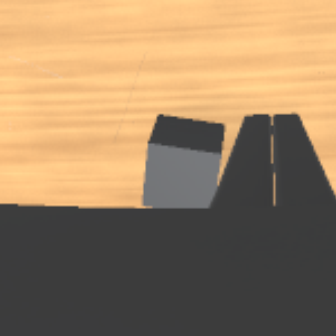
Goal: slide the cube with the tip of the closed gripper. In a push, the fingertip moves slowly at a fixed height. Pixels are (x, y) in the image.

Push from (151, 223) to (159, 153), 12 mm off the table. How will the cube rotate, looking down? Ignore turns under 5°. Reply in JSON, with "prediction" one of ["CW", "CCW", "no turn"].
{"prediction": "CW"}

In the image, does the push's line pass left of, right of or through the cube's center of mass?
Left of it

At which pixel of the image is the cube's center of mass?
(184, 164)
